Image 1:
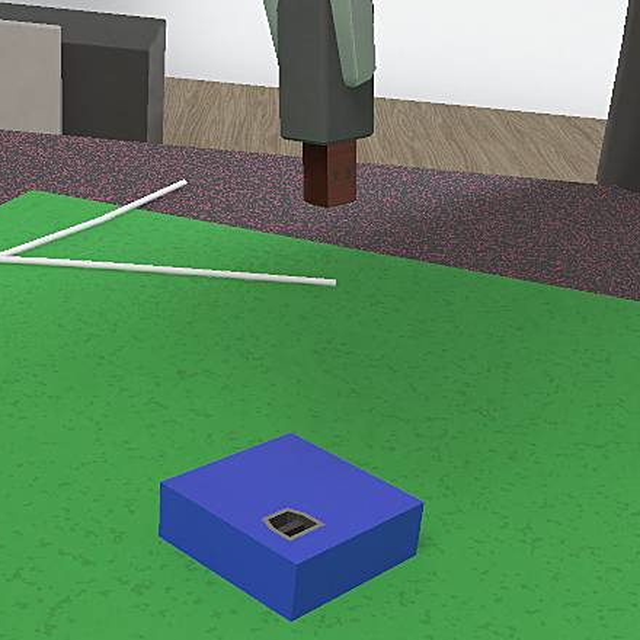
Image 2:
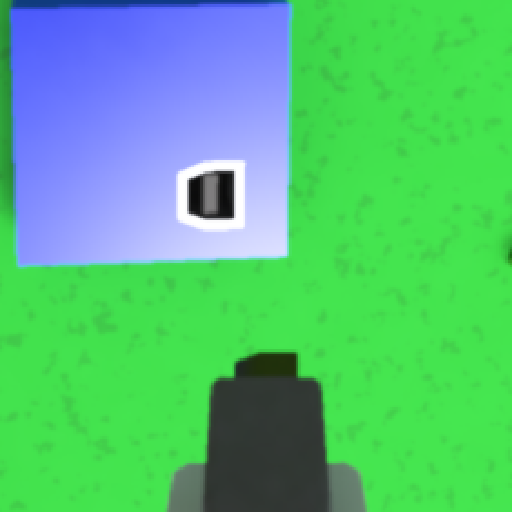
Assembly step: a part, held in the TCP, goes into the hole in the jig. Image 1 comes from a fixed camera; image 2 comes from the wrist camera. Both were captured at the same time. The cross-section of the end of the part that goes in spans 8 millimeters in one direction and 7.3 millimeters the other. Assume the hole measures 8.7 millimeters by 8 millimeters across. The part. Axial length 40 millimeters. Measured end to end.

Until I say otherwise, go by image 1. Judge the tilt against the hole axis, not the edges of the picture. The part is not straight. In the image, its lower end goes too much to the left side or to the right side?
right
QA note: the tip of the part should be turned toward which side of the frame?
Left
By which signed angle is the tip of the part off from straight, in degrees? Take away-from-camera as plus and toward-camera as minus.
-3.2°
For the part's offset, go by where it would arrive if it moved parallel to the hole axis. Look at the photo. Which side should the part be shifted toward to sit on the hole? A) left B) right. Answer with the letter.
A
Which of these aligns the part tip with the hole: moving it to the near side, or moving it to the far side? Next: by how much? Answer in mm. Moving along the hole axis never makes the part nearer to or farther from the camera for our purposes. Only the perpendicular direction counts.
0.9 mm to the near side
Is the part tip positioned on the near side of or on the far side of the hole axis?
Far side
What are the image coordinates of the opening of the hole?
(290, 523)
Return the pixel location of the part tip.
(327, 202)
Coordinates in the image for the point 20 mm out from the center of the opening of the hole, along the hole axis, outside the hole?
(298, 440)
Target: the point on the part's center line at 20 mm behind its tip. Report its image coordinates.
(326, 92)
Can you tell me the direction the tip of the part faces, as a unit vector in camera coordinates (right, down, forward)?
[0.00, 0.91, 0.42]
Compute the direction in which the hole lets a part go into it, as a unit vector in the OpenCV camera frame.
[-0.10, 0.88, 0.47]
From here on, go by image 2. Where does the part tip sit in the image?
(266, 382)
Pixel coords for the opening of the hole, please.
(211, 195)
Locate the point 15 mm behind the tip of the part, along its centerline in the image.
(266, 448)
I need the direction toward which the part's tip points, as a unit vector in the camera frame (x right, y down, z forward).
[0.00, -0.24, 0.97]
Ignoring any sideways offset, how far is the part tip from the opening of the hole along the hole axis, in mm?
70.5 mm
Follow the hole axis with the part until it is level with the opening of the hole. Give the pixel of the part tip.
(212, 186)
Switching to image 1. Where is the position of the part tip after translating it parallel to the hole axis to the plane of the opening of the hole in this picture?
(296, 521)
